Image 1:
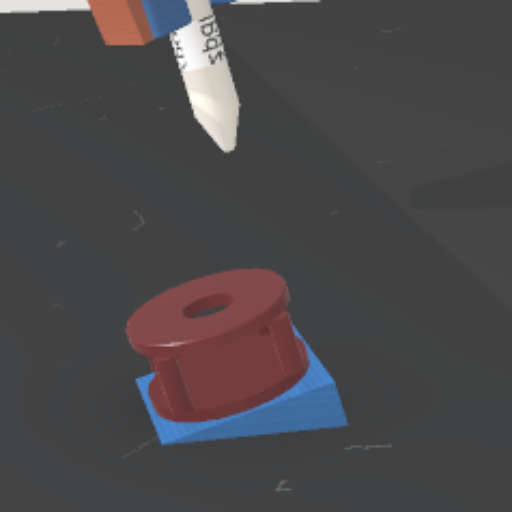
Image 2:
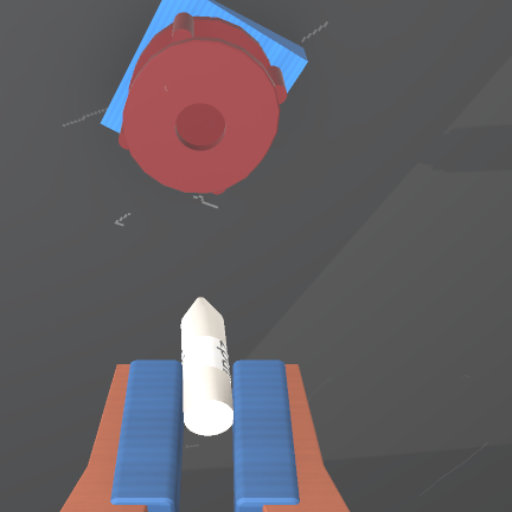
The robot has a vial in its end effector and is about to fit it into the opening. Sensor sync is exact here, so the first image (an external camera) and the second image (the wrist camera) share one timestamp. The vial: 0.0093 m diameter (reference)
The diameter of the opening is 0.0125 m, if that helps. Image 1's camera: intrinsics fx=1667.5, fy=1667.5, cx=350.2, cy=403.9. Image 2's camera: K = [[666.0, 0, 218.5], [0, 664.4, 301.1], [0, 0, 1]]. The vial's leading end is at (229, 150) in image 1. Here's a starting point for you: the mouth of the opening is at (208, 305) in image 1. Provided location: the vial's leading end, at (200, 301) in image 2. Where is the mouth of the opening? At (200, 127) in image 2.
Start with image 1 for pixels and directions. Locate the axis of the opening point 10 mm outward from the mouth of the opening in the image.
(194, 264)

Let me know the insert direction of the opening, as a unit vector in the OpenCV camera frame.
[0.26, 0.87, 0.41]

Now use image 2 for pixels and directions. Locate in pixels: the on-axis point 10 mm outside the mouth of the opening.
(200, 145)

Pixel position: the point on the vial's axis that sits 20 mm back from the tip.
(205, 360)

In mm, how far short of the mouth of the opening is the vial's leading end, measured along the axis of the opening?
37.4 mm

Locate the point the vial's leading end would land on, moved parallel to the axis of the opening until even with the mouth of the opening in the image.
(201, 214)

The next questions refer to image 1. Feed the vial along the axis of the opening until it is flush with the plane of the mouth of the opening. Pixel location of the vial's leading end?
(281, 315)

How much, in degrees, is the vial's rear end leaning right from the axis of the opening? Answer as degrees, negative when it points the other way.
0.8

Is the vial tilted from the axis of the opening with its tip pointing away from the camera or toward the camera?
toward

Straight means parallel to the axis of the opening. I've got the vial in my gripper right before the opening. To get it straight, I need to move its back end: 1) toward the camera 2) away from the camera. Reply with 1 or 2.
1

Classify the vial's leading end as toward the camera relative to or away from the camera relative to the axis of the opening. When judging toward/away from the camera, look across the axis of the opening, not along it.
toward

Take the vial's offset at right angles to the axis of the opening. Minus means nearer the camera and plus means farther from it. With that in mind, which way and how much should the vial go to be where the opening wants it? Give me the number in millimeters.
+20.3 mm
